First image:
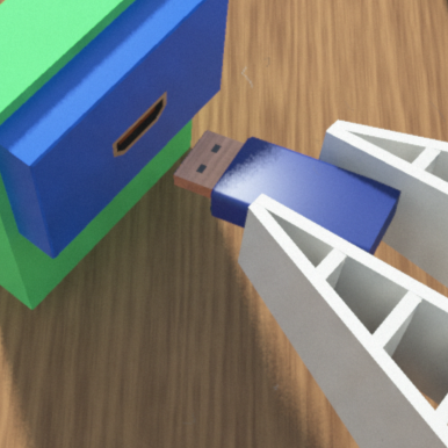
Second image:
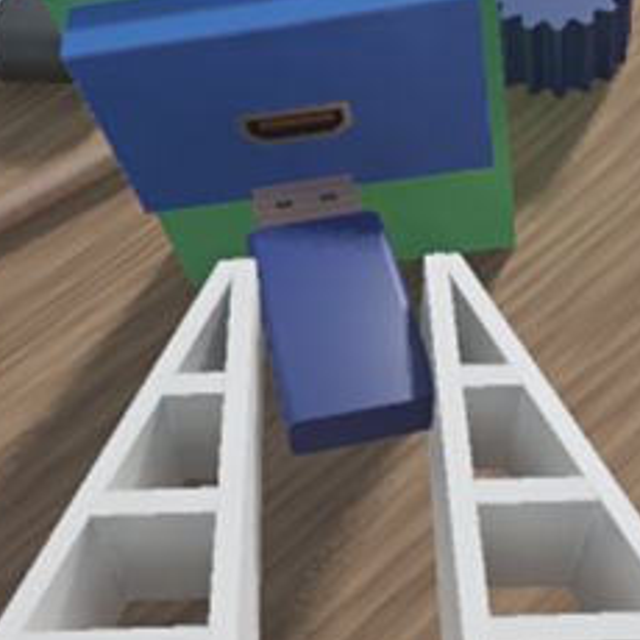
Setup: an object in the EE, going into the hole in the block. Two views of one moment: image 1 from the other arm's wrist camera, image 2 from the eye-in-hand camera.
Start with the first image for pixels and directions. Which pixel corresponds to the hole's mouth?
[140, 127]
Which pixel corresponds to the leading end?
[189, 159]
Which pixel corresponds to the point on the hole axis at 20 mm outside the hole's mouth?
[218, 182]
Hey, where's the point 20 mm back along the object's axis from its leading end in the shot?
[281, 193]
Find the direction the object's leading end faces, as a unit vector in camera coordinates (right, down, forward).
[-0.88, -0.37, 0.29]
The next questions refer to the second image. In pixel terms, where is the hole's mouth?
[296, 125]
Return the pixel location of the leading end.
[301, 192]
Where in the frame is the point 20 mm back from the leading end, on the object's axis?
[330, 295]
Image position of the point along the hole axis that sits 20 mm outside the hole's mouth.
[297, 235]
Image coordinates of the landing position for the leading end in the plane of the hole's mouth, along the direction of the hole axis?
[300, 126]
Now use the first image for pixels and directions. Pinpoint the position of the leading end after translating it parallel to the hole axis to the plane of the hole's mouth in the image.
[142, 126]
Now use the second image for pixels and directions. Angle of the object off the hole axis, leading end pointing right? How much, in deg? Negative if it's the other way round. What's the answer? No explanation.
-10
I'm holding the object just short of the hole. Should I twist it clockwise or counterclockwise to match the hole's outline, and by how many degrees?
Counterclockwise, 9 degrees.
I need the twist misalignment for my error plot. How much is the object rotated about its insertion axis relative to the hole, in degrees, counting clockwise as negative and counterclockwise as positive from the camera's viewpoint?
-9°
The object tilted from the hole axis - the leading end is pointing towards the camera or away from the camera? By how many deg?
10° away
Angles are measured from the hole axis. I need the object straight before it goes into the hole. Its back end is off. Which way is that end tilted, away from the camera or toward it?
Toward the camera.
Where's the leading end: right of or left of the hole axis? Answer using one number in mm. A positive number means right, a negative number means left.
1
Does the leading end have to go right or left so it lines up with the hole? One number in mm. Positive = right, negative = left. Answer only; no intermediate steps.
-1
